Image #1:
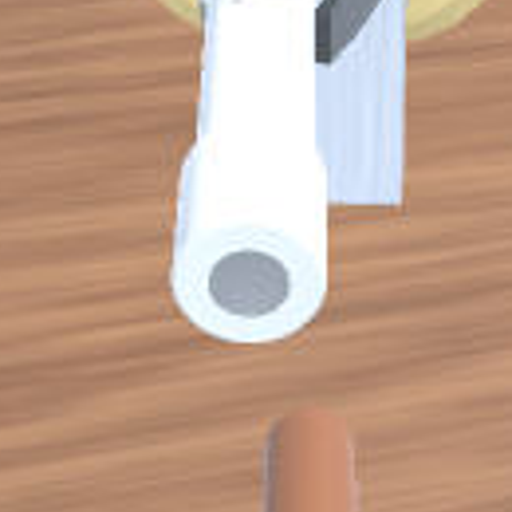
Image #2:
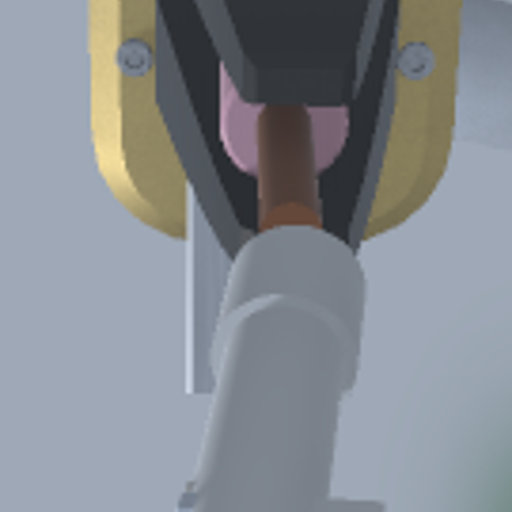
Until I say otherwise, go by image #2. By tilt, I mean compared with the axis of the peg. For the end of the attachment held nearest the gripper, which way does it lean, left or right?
left

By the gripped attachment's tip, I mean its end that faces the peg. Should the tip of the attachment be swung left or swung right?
It should be swung left.

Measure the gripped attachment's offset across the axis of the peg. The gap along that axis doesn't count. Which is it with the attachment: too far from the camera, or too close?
Too close to the camera, 4.2 mm.

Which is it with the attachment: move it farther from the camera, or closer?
Move it farther from the camera, 4.2 mm.
